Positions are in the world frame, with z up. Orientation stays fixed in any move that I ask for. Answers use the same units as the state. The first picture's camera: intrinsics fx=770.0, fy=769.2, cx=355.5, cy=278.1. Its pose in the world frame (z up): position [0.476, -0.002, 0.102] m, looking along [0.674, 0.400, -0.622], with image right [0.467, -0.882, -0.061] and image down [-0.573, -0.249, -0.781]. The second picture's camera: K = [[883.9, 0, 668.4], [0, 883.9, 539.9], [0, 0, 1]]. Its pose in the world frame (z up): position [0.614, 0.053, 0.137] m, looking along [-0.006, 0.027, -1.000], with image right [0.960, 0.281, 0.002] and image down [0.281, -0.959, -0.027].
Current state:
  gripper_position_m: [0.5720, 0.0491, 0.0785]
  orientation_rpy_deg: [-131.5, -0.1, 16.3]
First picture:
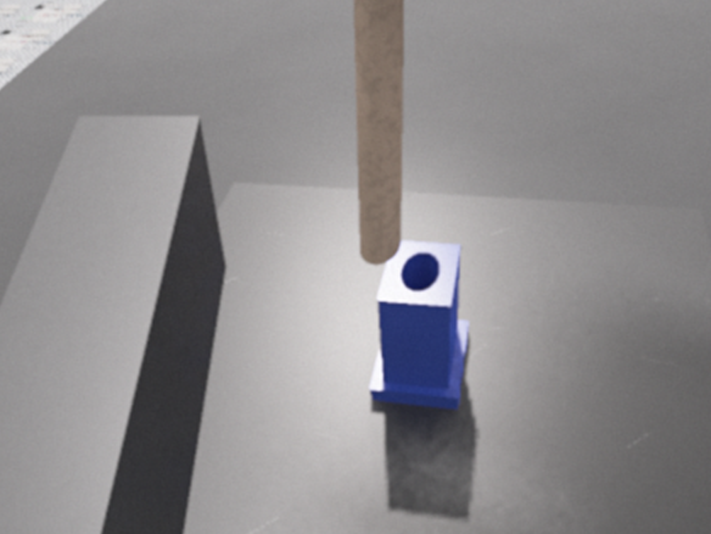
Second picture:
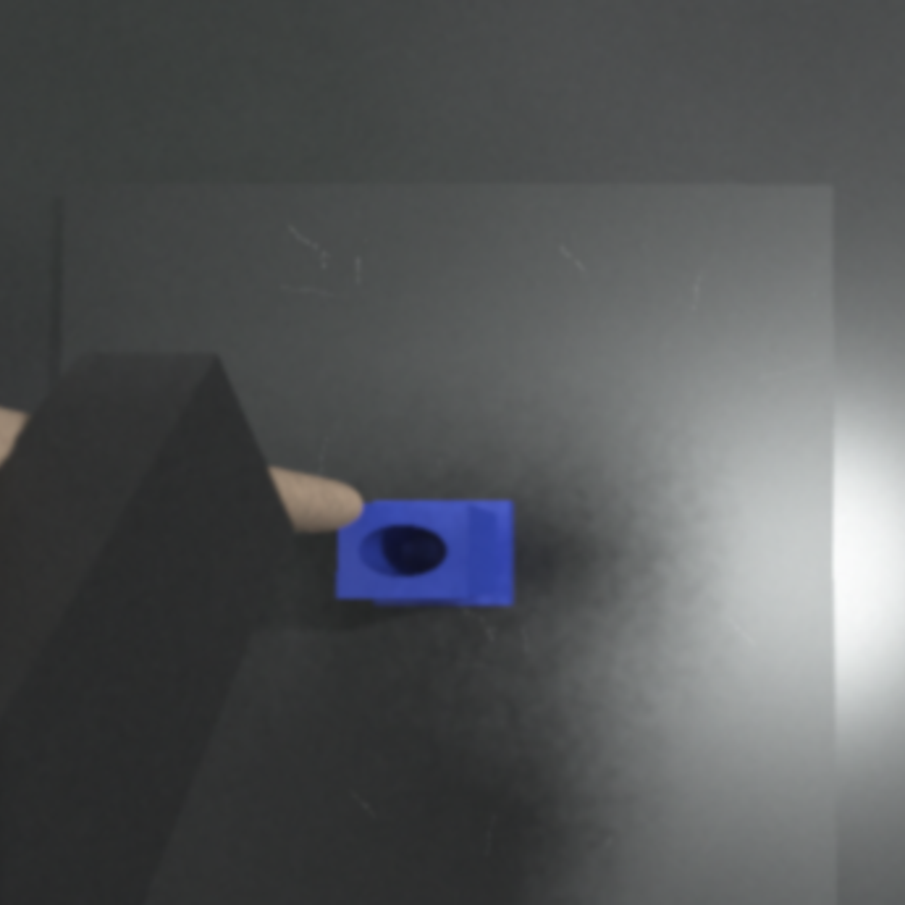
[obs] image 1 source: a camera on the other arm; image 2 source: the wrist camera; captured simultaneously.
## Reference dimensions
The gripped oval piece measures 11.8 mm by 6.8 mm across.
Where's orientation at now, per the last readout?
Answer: [-131.5, -0.1, 16.3]
